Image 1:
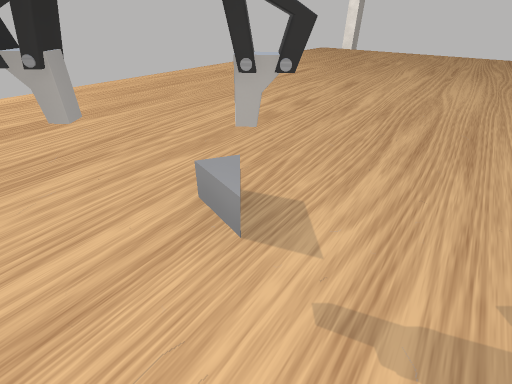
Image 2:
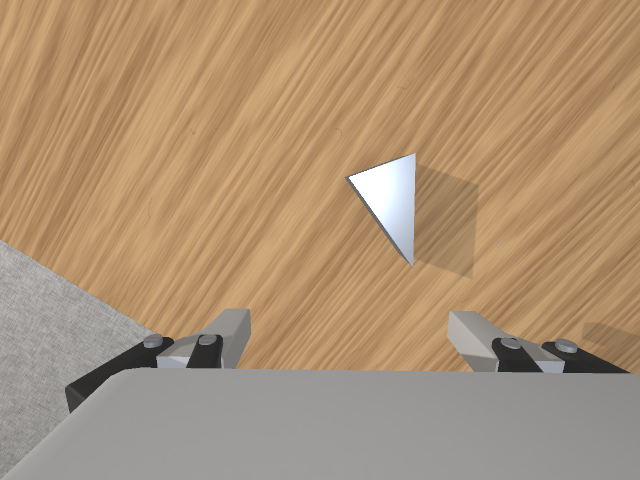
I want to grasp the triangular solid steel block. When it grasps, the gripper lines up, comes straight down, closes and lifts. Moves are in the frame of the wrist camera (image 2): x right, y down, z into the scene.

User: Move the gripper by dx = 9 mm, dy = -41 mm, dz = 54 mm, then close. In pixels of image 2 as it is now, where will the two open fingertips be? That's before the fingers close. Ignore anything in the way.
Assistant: (290, 219) and (420, 220)

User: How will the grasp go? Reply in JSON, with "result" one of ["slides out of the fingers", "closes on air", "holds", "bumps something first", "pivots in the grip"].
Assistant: {"result": "holds"}
